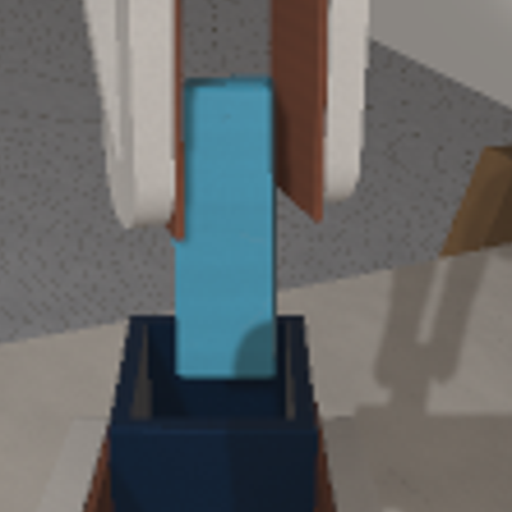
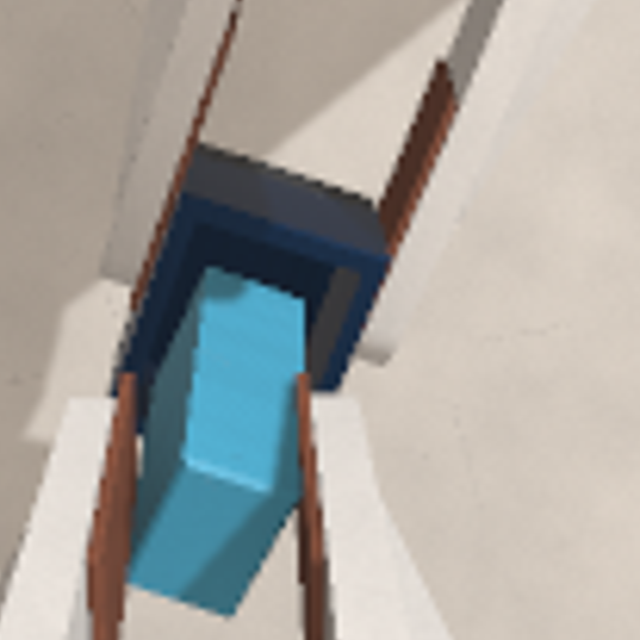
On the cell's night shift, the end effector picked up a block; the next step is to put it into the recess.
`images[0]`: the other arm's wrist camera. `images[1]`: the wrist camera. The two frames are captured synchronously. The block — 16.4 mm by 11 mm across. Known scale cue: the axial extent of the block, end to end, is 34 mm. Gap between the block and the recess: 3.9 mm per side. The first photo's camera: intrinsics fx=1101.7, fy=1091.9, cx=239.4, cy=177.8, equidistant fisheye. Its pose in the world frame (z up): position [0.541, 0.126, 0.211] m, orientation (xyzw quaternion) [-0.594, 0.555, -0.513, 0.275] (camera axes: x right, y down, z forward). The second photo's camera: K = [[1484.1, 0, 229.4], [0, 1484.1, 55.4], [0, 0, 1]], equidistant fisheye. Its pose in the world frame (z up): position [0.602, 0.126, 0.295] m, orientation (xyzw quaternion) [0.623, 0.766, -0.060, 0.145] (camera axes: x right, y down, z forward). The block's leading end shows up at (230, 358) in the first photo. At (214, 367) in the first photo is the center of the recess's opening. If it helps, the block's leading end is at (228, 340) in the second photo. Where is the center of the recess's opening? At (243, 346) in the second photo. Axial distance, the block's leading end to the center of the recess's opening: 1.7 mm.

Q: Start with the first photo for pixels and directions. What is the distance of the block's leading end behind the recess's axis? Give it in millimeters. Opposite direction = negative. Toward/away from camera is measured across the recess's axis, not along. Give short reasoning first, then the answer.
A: The first photo: tip at (230, 358), recess at (214, 367)
The second photo: tip at (228, 340), recess at (243, 346)
Let g be the gap along the axis, d the offset away from the first photo's camera, and s the offset to the right in the first photo
s ≈ 2.0 mm
In the first photo it looks 1.1 mm out along the axis: 0.87 g + 0.5 d = 1.1
In the second photo it looks -0.7 mm out along the axis: 0.38 g + 0.88 d - 0.29 s = -0.7
Solving: g = 1.8 mm, d = -0.9 mm
Answer: -0.9
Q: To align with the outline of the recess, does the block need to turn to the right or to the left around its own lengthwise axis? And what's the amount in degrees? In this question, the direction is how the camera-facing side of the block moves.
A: Right, 3°
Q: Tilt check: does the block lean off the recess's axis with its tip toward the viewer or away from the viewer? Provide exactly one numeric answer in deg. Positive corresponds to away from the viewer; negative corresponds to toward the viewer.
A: -11
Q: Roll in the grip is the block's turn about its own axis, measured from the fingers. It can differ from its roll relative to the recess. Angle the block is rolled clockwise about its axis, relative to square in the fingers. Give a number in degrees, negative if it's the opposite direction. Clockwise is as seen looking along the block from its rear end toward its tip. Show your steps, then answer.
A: Across its tip, its midline runs from (191, 358) to (270, 358)
Square in the fingers, that would run from (192, 363) to (268, 353)
So it's rolled about 22° clockwise
Answer: 22
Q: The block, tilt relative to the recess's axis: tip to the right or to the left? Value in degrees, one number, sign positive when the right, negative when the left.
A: 1
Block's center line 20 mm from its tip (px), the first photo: (227, 199)
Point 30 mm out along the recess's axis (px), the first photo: (212, 139)
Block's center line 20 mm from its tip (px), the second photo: (217, 450)
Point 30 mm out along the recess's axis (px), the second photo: (243, 469)
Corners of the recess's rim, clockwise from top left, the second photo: (196, 220), (362, 273), (288, 464), (128, 415)
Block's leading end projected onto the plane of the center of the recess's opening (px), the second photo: (228, 334)
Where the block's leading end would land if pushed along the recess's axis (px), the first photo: (230, 370)
